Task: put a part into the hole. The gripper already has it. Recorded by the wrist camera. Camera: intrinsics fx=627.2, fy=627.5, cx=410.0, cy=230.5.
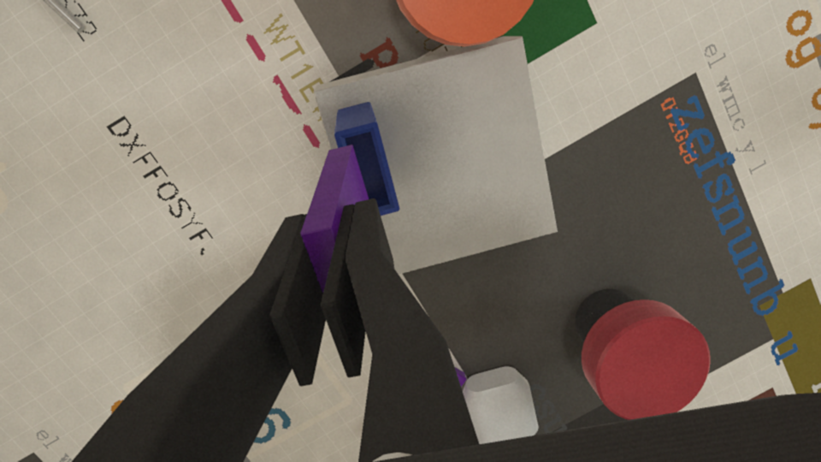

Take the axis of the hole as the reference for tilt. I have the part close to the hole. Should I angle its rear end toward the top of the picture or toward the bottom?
Top
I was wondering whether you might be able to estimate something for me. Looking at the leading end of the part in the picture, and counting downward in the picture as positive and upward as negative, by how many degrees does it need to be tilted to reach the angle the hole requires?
+11°
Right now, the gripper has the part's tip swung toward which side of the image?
Right
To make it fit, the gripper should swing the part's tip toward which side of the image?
Left
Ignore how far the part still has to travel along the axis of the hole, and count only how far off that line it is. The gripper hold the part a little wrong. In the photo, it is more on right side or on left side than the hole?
Left side
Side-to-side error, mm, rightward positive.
-4.0 mm
